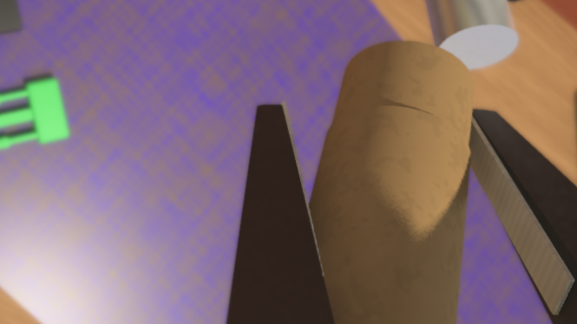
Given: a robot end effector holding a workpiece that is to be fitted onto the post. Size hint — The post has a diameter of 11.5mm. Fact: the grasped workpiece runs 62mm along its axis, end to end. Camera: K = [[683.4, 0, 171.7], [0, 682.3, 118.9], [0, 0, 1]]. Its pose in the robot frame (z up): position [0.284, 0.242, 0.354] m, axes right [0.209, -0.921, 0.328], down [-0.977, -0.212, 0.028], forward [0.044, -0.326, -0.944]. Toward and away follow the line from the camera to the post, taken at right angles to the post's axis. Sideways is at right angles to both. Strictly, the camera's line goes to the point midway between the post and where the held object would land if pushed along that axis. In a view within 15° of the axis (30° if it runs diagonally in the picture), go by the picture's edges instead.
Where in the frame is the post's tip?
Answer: [476, 48]

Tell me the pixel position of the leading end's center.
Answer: [406, 84]

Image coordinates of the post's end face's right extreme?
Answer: [518, 39]

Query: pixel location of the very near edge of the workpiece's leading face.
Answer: [398, 38]

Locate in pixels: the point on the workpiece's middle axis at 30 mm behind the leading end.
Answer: [375, 265]

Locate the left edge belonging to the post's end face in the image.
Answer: [437, 57]

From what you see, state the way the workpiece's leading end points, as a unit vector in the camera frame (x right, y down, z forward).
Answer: [0.32, -0.76, 0.57]

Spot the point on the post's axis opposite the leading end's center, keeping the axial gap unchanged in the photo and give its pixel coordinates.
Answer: [486, 87]

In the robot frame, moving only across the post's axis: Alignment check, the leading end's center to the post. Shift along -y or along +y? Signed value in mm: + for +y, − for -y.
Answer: -11.1

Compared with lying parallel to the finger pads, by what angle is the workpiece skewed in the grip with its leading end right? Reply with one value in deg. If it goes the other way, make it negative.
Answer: 17.3

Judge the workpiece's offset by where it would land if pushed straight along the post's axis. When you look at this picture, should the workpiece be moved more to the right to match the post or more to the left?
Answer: right

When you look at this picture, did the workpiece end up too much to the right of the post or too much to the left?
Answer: left

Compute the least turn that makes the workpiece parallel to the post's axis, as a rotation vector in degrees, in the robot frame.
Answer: [9, 1, 16]

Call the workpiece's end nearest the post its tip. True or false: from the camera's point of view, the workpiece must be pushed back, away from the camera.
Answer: True

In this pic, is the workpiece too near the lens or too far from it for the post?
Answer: Too near

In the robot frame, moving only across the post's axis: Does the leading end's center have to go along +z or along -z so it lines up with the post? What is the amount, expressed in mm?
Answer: +z, 3.5 mm

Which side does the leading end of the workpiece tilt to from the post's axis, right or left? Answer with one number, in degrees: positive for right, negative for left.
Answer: 13.1

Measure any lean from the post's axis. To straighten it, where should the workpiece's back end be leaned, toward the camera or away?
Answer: It should be leaned away from the camera.

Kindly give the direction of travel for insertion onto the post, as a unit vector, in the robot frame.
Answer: [0.87, 0.00, -0.49]

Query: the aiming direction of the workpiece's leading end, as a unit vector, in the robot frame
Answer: [0.83, -0.32, -0.46]
